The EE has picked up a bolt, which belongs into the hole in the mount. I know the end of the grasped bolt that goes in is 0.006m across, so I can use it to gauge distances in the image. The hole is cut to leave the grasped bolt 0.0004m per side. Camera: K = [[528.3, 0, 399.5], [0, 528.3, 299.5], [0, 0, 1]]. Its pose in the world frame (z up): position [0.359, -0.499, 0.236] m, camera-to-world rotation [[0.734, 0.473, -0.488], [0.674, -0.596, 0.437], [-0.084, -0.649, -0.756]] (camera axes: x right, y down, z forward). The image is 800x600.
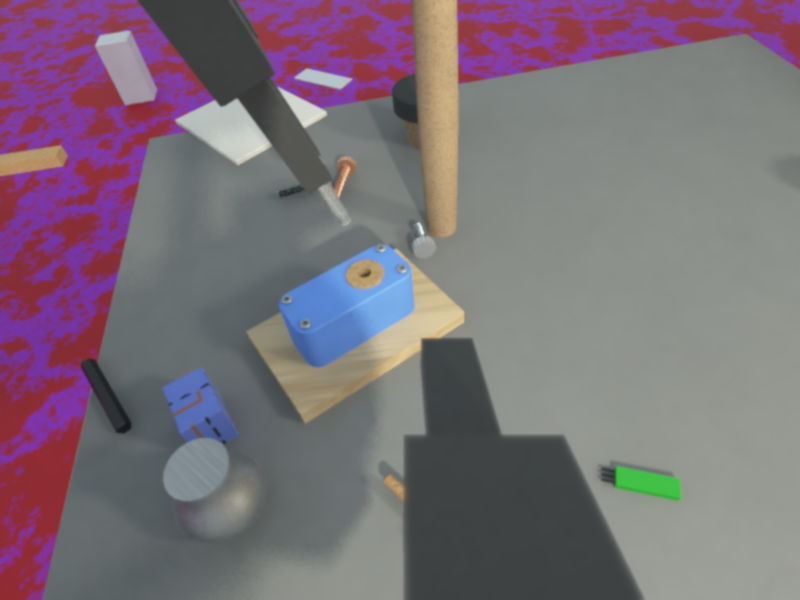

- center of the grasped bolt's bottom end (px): (345, 221)
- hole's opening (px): (364, 272)
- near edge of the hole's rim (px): (365, 277)
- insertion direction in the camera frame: [0.08, 0.65, 0.76]
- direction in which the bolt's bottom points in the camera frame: [0.33, 0.55, 0.77]
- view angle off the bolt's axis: 50°
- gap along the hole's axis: 34.1 mm
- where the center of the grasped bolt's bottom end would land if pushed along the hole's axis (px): (356, 271)
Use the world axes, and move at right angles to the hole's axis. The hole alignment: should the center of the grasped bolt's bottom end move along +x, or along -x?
+x
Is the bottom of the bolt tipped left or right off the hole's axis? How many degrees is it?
right, 15°
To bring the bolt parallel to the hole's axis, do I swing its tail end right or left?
right
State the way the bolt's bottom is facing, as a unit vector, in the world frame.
[0.12, 0.23, -0.96]
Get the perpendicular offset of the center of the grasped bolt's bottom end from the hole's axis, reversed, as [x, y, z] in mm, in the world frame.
[4.2, 1.9, 0.0]
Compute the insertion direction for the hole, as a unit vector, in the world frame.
[0.00, 0.00, -1.00]
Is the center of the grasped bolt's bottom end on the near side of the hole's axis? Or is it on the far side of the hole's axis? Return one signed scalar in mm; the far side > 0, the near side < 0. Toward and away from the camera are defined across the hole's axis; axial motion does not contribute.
2.3
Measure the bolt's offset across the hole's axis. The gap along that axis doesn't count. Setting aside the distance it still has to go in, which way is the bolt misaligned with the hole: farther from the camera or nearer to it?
Farther
